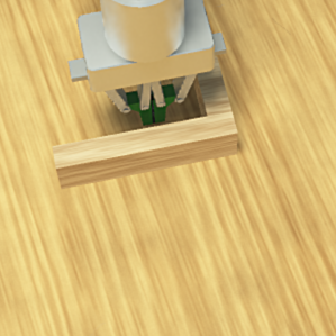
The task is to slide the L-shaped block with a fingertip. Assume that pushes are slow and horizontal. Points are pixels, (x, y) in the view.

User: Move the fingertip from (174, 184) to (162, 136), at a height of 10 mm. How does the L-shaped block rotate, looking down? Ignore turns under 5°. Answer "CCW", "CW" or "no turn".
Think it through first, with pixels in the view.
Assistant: In the view, it goes mostly up.
The center of mass is at (164, 135). Projected to the push's height, it's at (164, 140).
The push's line passes through the center of mass.
Pushing up, through the center of mass, slides it with almost no turn.
Answer: no turn
